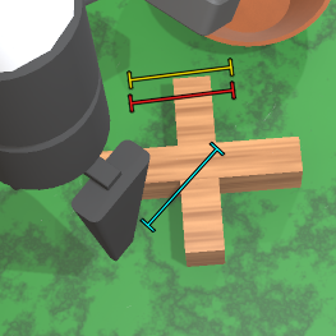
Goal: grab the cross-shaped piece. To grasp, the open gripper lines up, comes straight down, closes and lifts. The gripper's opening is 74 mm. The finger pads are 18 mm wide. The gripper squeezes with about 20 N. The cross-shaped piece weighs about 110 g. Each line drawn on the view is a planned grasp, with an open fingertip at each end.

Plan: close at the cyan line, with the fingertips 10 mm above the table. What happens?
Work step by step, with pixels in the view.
Open fingertips: [147, 225] and [217, 148]
Way in: a finger hits the cross-shaped piece at [214, 128].
Answer: A finger hits the cross-shaped piece on the way in.
